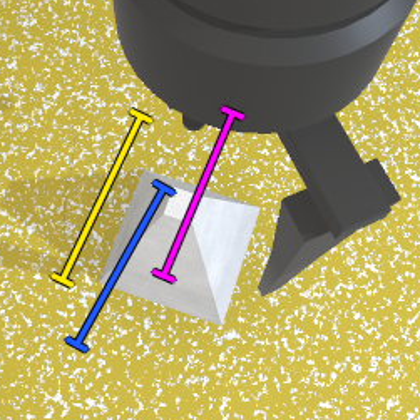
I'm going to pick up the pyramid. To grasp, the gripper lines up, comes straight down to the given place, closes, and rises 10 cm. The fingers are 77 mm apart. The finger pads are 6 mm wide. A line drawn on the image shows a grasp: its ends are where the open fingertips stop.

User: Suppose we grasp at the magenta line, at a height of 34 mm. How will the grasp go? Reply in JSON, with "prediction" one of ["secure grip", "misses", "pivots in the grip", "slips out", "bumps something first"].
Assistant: {"prediction": "secure grip"}
